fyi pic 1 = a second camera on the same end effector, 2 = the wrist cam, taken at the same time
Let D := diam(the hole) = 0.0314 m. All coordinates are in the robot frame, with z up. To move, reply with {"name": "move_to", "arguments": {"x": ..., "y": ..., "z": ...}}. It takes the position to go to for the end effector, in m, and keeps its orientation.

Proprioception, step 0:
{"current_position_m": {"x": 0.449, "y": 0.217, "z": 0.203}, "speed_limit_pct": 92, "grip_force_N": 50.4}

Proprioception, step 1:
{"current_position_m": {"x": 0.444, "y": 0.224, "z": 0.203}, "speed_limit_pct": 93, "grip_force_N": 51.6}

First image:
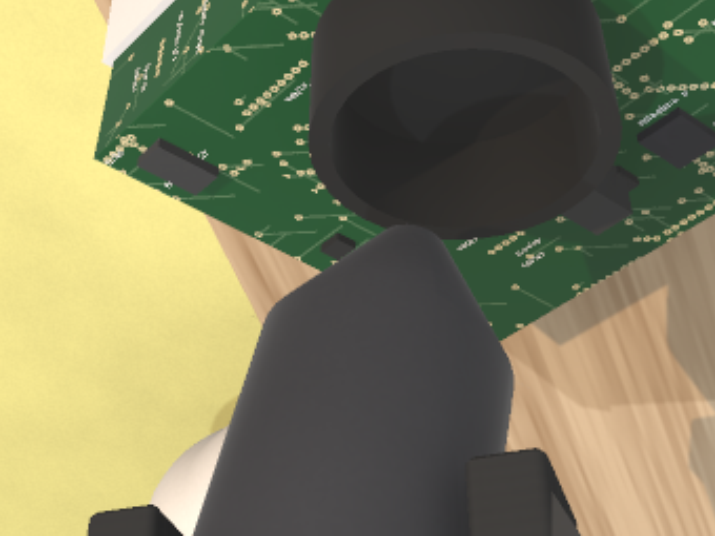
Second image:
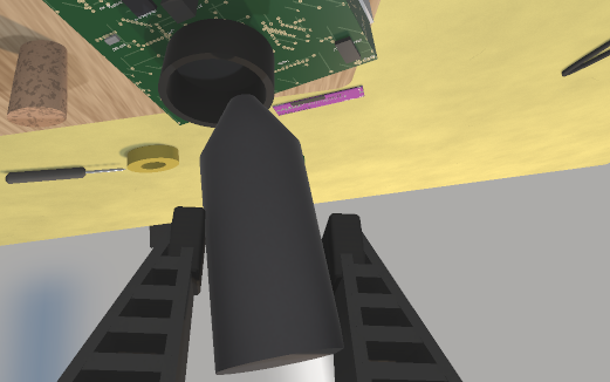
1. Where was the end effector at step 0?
{"x": 0.449, "y": 0.217, "z": 0.203}
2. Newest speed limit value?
93%
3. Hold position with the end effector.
{"name": "move_to", "arguments": {"x": 0.444, "y": 0.224, "z": 0.203}}
